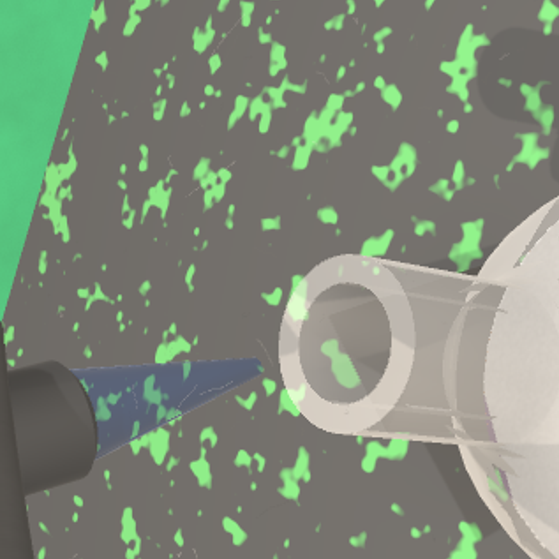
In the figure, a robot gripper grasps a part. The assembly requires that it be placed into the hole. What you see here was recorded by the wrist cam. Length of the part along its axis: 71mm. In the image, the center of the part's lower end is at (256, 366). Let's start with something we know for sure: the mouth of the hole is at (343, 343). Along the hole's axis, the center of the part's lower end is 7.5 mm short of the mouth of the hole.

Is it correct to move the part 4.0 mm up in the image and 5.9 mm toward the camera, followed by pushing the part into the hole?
No. Tilt the part's rear end 18° up in the image and 7° toward the camera, pivoting on its tip. Then make that move, and slide it straight in.
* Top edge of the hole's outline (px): (349, 282)
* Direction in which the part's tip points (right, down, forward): [0.88, -0.17, 0.44]
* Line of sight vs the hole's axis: 43°
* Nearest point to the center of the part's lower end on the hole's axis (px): (297, 336)
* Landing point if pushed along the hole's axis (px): (302, 371)
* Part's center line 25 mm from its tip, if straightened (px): (86, 346)
